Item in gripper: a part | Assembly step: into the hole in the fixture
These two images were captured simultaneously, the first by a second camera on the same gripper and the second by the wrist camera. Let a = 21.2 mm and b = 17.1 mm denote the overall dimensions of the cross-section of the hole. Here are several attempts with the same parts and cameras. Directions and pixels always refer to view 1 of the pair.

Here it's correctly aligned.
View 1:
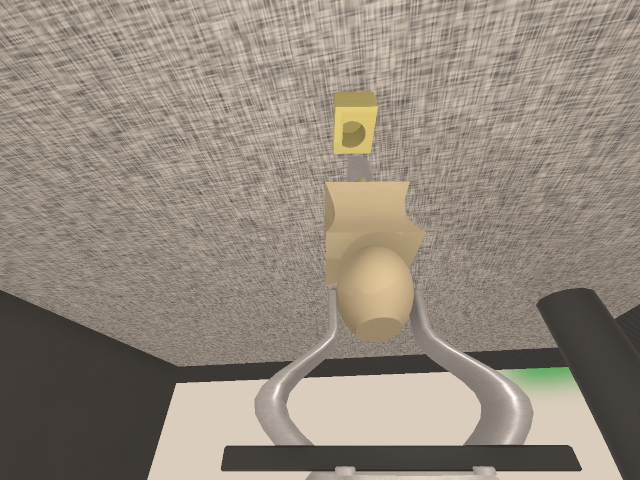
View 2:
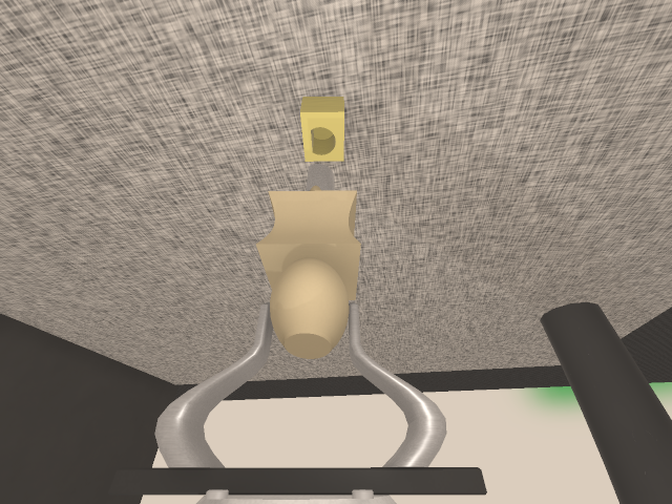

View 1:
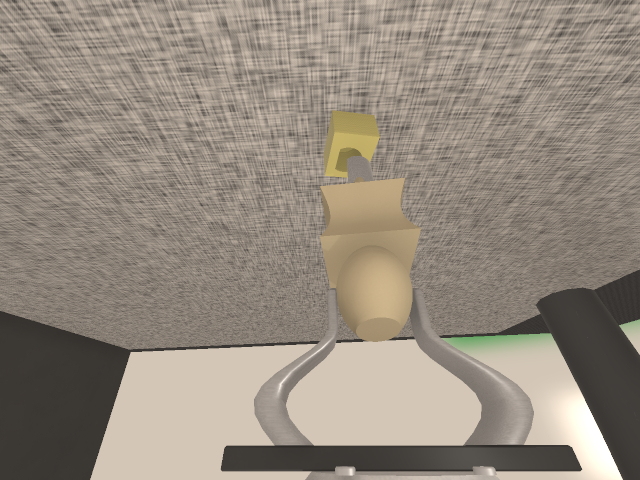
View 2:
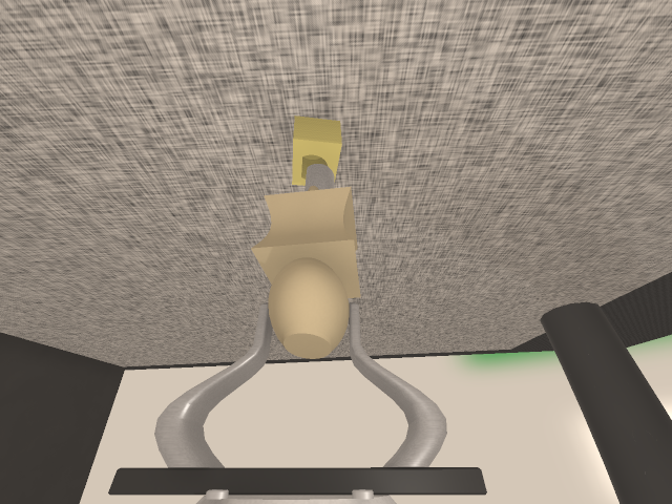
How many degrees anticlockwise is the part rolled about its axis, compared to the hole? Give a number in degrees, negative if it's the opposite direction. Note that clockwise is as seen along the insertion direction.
16
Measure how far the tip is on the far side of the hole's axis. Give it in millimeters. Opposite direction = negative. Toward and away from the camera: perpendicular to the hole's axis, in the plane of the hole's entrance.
-2.7

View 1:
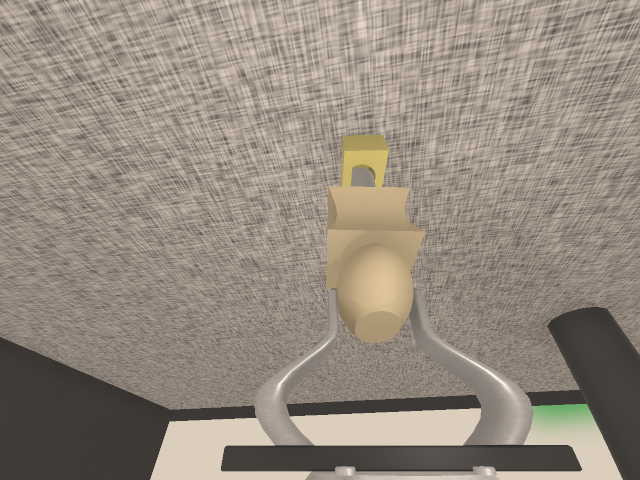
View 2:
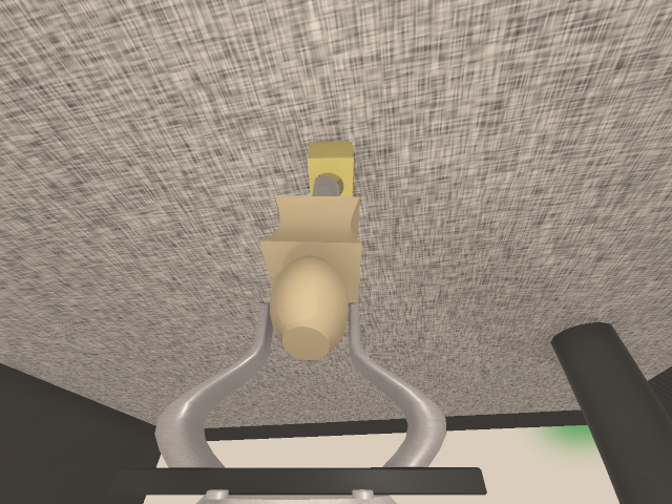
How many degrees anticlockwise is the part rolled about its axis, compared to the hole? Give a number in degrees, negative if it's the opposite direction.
0
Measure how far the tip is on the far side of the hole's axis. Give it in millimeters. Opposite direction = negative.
-4.7

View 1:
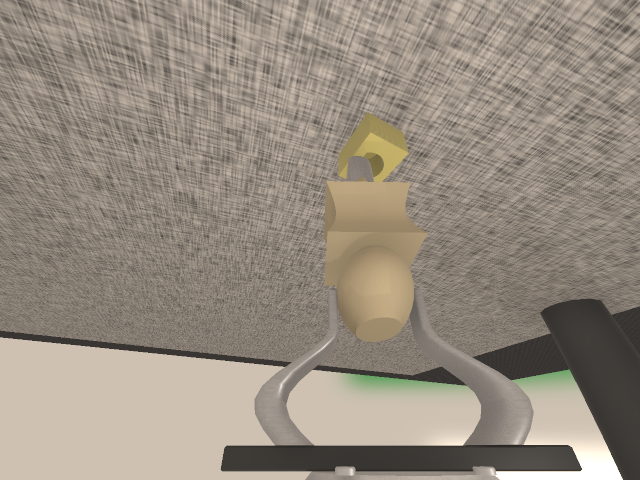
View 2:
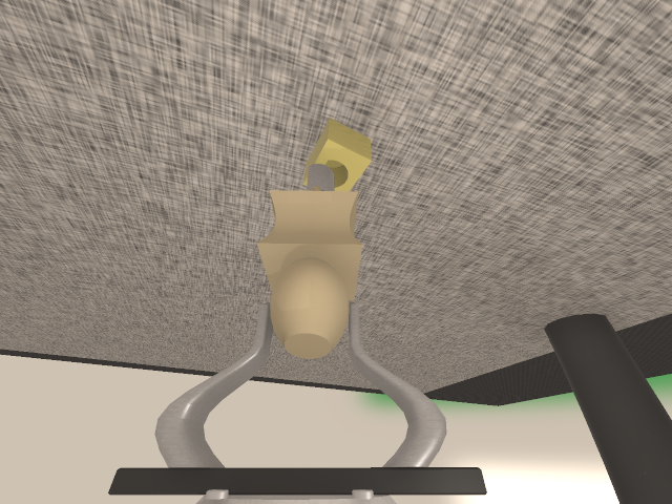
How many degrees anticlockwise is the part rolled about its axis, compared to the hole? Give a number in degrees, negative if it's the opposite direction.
26
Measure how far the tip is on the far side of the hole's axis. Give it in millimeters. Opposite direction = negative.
-1.8

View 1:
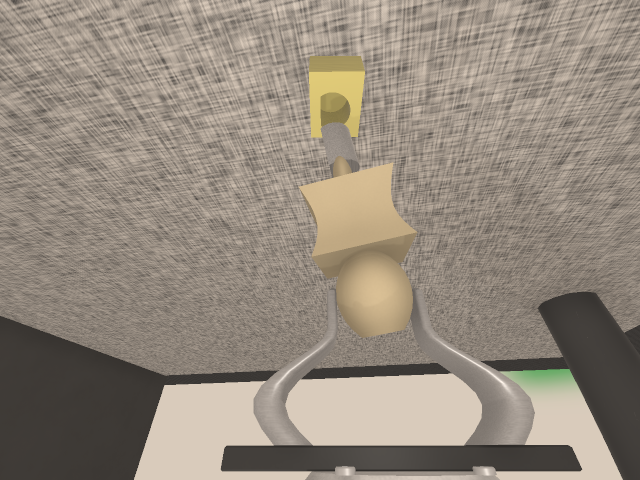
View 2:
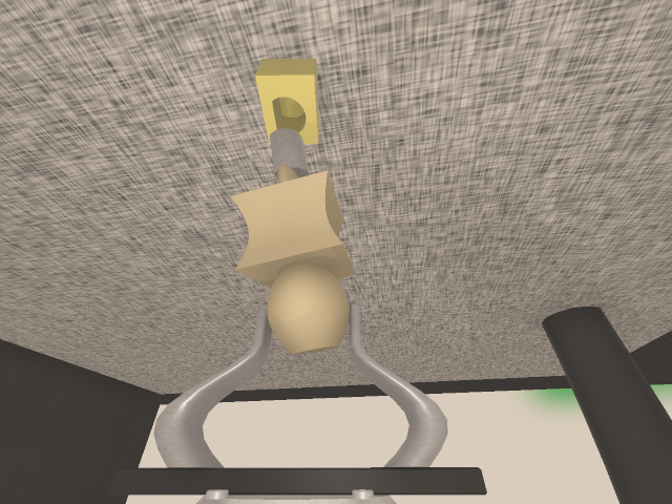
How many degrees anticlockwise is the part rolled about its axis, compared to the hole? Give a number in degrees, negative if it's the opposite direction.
11
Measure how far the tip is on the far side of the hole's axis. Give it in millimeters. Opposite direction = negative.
5.9
